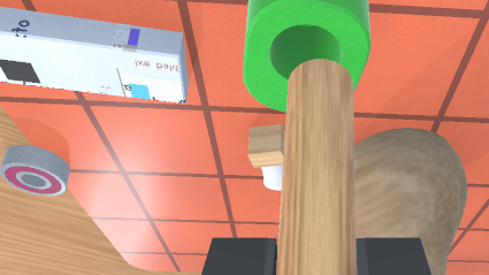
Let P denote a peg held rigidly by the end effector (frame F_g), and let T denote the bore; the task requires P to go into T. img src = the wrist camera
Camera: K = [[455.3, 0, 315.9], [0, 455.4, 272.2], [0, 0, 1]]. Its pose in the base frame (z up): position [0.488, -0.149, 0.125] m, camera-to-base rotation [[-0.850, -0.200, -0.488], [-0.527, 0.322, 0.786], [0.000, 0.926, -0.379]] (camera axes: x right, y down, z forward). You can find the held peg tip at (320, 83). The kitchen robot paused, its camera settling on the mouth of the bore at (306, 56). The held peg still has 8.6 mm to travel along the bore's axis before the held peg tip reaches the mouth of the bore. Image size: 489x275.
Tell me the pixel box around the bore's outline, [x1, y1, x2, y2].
[269, 24, 342, 83]

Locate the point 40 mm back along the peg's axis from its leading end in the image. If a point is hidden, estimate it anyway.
(317, 240)

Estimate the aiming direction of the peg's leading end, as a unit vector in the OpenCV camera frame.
[0.02, -0.90, 0.43]

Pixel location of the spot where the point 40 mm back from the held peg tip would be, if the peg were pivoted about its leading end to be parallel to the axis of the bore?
(321, 245)

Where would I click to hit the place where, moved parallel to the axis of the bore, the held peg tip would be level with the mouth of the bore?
(320, 55)

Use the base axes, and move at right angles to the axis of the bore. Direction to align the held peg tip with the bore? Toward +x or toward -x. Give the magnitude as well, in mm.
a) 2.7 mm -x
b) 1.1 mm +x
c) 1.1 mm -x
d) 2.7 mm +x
d

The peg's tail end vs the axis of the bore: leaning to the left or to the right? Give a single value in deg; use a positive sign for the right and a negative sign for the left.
-1.1

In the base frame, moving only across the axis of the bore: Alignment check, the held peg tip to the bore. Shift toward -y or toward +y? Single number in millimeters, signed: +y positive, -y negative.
2.0

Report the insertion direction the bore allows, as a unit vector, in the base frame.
[0.00, 0.00, -1.00]

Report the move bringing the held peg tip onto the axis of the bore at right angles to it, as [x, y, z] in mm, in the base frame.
[2.7, 2.0, 0.0]

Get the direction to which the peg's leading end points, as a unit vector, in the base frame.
[-0.04, 0.03, -1.00]

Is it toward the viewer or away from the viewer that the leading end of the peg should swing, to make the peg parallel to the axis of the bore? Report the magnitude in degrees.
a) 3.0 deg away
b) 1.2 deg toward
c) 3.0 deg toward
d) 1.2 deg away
c

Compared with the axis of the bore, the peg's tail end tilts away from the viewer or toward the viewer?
Toward
